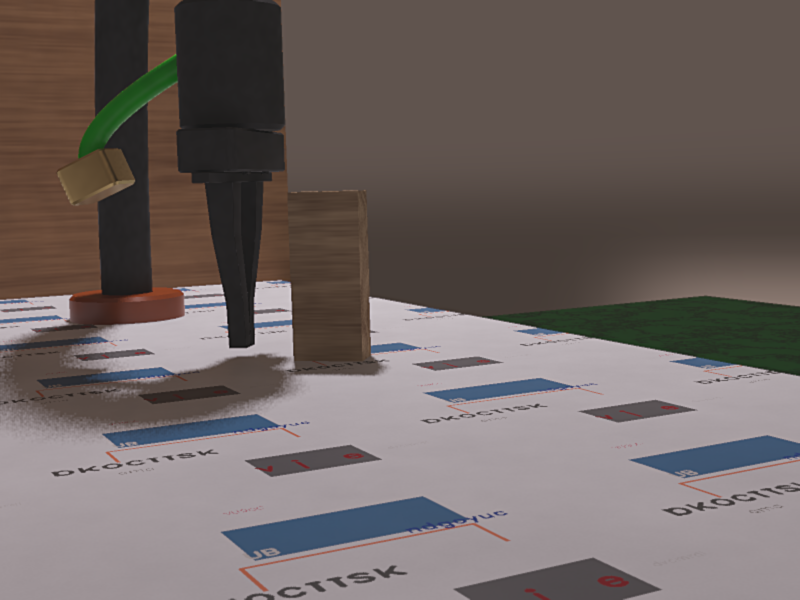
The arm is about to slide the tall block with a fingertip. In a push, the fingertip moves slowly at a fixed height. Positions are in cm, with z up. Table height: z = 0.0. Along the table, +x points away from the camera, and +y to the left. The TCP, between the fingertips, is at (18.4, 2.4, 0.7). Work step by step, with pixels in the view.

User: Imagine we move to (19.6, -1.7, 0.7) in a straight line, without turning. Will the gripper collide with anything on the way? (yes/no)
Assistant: Path of the gripper's tip: (242, 346) to (310, 341)
Height above the table: 0.7 cm to 0.7 cm
After 3.1 cm, a finger hits the tall block at (287, 192).
Answer: yes
